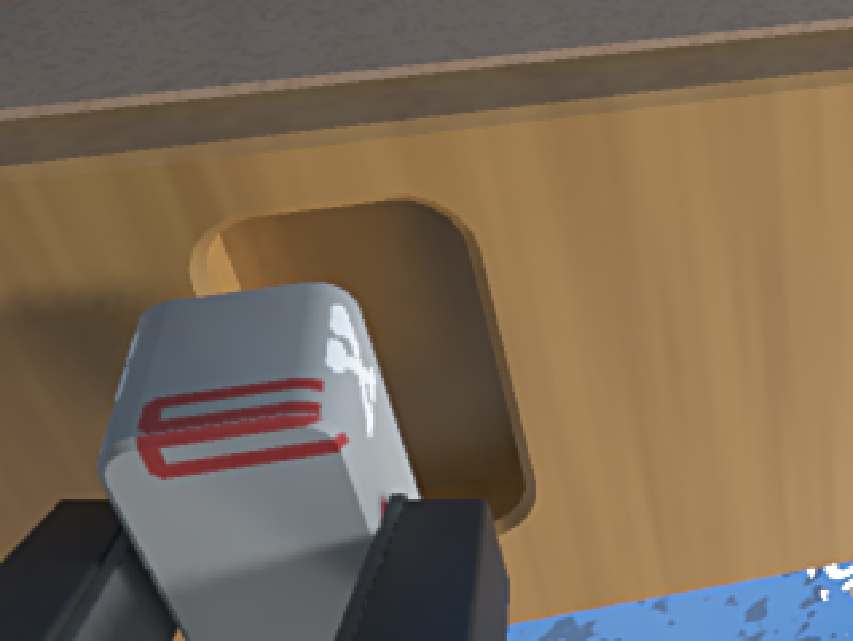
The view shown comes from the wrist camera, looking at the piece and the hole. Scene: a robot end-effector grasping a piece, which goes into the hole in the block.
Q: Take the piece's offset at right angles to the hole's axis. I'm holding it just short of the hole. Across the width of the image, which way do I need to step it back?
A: To the right.
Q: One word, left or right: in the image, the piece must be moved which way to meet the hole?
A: right
